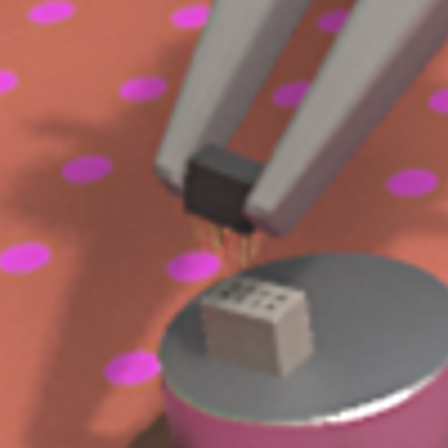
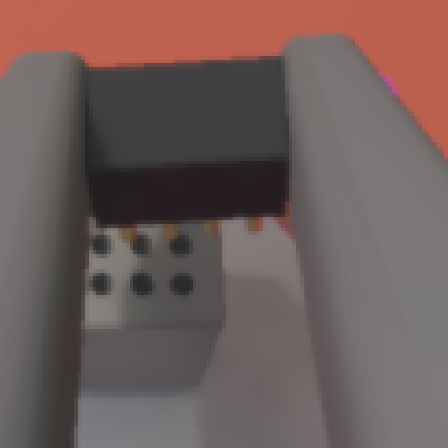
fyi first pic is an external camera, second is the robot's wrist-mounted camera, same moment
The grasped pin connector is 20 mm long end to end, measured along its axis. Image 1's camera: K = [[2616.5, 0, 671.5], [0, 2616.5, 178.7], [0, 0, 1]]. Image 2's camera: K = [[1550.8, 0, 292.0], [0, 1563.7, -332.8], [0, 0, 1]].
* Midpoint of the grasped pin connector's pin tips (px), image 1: [224, 250]
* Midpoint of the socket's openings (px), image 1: [252, 296]
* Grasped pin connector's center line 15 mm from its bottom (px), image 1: [229, 184]
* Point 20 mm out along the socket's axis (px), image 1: [238, 208]
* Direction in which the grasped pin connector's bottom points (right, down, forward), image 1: [-0.14, 0.86, 0.50]
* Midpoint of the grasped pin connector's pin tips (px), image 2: [190, 209]
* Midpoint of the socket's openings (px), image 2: [122, 263]
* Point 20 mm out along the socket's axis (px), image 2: [152, 152]
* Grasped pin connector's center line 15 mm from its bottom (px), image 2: [187, 137]
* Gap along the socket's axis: 9.6 mm
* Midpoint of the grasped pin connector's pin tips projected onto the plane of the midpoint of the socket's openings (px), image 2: [174, 259]
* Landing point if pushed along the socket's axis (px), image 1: [231, 292]
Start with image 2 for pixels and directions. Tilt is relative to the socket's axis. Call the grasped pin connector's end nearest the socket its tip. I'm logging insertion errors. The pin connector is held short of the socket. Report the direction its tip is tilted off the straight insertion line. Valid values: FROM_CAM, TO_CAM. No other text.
FROM_CAM
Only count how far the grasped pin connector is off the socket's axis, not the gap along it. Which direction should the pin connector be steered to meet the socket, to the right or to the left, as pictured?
It should be steered to the left.
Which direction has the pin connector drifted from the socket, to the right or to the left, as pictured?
It has drifted to the right.
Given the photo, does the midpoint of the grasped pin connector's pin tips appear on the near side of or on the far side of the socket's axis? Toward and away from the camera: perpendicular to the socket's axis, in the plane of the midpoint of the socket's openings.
Far side
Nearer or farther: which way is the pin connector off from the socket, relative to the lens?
Farther
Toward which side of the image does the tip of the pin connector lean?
Right
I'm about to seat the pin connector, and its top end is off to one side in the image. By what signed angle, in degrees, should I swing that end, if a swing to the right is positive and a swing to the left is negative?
8°
